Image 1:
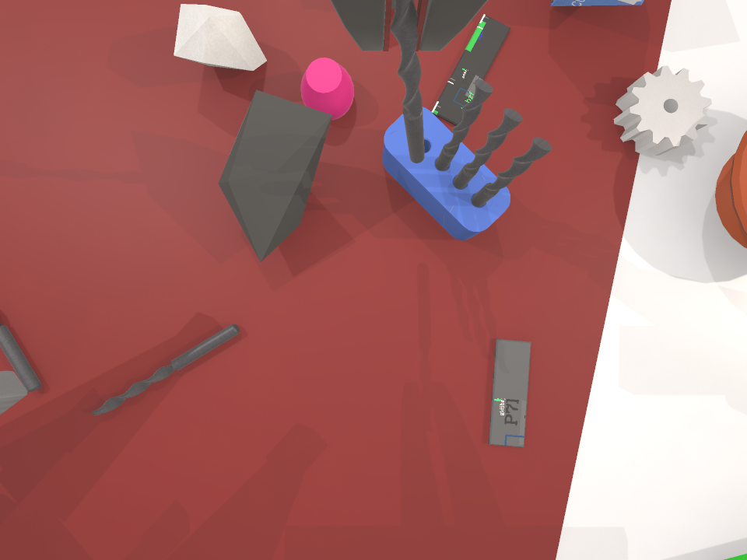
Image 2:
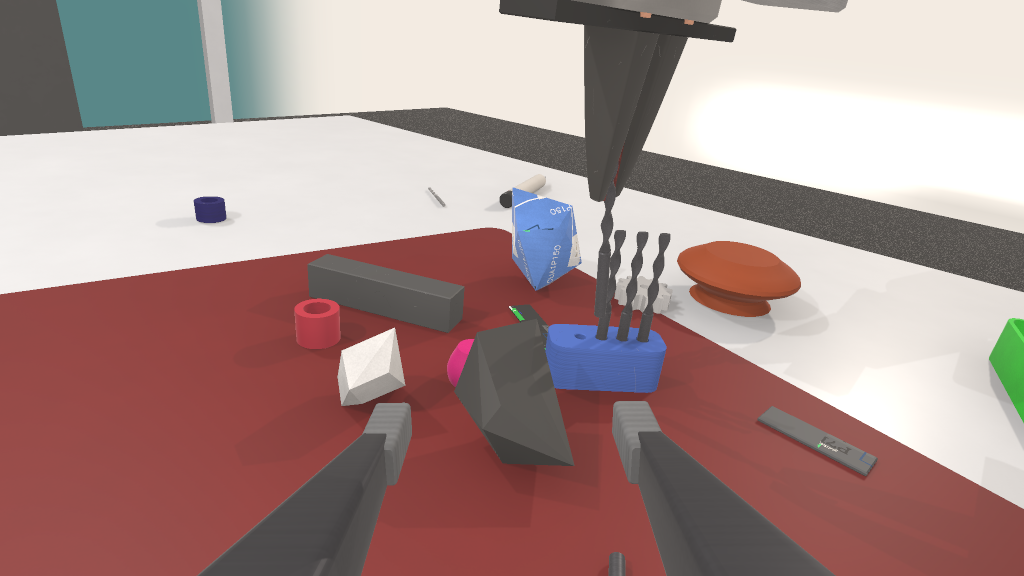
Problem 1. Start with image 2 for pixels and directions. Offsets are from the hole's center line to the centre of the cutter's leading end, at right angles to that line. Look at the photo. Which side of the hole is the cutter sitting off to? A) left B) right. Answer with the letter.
B

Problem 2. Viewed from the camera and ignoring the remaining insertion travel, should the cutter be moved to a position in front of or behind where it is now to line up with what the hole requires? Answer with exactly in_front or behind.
behind

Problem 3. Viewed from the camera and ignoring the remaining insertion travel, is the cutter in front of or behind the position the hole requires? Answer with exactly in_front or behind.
in_front

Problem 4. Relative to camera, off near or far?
Near

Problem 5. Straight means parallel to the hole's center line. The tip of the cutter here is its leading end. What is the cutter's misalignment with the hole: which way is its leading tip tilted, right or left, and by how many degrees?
Right, 5 degrees

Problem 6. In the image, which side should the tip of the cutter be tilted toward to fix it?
Left

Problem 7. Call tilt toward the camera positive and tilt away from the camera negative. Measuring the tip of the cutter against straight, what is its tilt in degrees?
-8°

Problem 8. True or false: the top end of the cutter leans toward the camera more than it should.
True
